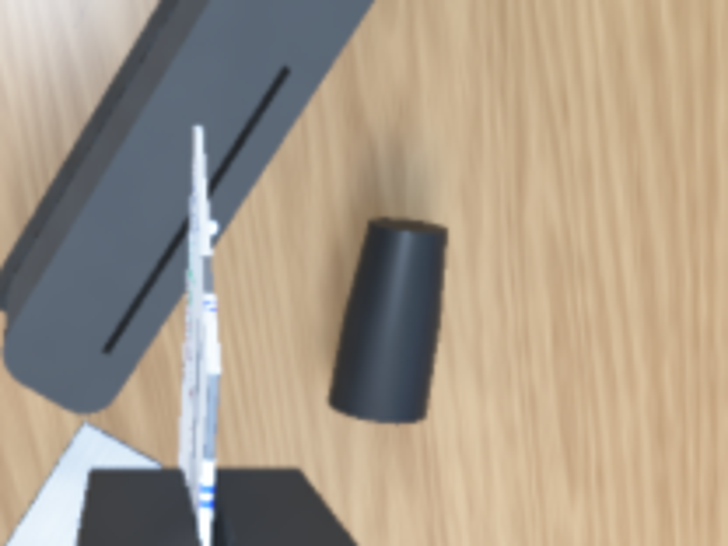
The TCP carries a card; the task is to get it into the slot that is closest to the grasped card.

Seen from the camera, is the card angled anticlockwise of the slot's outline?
Yes
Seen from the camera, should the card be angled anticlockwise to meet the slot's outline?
No
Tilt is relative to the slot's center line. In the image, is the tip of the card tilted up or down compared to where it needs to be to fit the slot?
up
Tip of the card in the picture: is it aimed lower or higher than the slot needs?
higher
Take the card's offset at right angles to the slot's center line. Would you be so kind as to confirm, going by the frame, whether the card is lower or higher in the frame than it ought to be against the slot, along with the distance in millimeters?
Lower, 8.4 mm
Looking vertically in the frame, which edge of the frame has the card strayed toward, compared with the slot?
The bottom edge
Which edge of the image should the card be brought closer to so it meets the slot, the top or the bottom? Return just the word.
top
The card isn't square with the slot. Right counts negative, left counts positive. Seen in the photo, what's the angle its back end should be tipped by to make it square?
-5°
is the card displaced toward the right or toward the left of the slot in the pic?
toward the left
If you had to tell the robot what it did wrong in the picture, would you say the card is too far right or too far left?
I'd say it's too far left.
